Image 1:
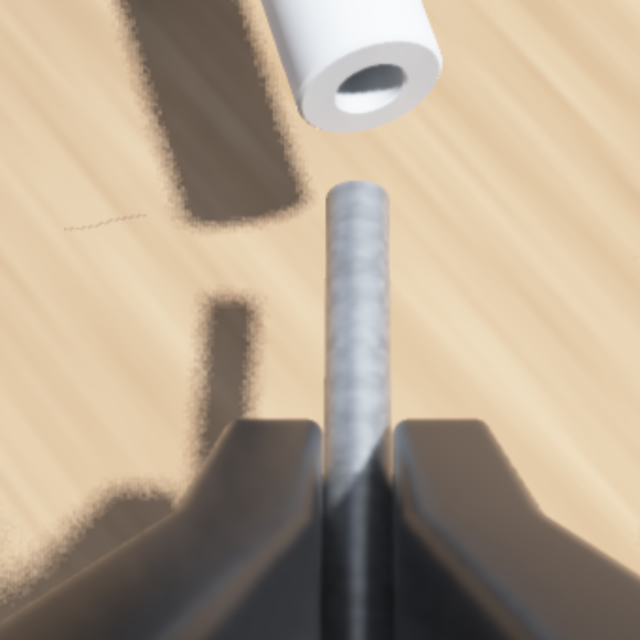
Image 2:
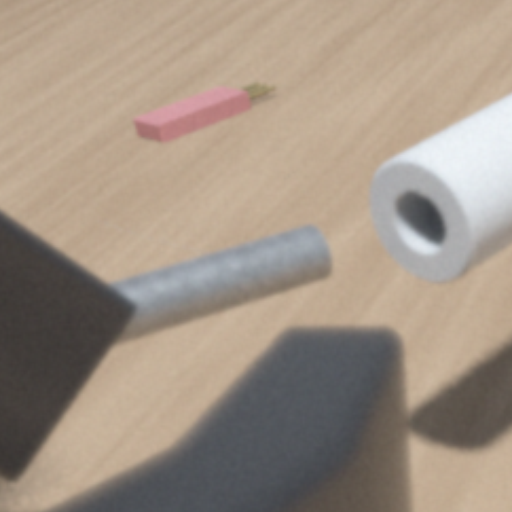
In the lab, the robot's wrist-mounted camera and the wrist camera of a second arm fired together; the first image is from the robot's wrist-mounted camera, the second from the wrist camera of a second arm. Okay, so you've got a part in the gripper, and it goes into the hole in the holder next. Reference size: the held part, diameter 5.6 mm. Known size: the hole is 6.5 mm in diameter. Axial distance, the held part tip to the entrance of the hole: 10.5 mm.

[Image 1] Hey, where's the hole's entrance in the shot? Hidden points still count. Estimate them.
(371, 89)
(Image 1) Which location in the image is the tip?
(357, 198)
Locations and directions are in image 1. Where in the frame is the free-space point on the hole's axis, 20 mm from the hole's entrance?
(439, 282)
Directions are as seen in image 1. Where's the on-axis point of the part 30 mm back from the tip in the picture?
(357, 522)
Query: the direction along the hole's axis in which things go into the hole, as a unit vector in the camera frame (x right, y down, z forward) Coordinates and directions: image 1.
[-0.29, -0.92, 0.26]
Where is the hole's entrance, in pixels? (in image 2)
(419, 222)
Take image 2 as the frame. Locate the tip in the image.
(317, 251)
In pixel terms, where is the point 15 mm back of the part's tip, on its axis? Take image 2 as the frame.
(178, 294)
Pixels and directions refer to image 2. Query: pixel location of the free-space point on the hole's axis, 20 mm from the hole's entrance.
(285, 301)
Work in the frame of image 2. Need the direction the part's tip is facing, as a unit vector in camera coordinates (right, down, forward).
[0.76, -0.33, 0.56]
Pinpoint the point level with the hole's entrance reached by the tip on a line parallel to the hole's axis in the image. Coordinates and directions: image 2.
(385, 213)
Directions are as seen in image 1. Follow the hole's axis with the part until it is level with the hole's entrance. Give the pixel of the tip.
(323, 98)
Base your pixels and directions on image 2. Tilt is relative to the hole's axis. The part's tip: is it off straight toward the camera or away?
Toward, by 13.3°.
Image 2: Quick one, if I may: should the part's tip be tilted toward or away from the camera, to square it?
Away
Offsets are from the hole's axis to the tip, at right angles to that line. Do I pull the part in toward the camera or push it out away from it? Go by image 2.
Pull it in toward the camera, 3.7 mm.
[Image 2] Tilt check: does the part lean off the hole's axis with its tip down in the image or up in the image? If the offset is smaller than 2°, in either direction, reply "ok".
Down
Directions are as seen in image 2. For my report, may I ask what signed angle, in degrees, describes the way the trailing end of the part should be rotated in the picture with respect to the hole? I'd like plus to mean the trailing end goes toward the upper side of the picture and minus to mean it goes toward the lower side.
-11.5°
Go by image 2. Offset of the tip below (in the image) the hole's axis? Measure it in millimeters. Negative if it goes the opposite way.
-2.6
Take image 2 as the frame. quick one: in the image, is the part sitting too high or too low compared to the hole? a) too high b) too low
a
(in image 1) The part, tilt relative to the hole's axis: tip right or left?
Right
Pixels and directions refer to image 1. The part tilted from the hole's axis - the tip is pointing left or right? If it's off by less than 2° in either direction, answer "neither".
Right
